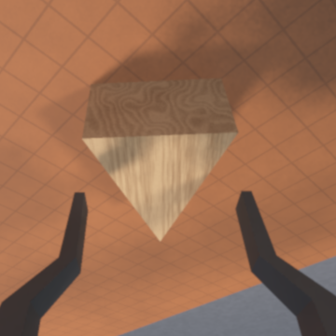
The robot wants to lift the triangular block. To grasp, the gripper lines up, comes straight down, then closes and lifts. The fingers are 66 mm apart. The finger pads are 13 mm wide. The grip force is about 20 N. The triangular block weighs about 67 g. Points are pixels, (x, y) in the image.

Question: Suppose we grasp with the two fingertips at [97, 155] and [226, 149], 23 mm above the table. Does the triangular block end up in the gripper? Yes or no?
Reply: Yes
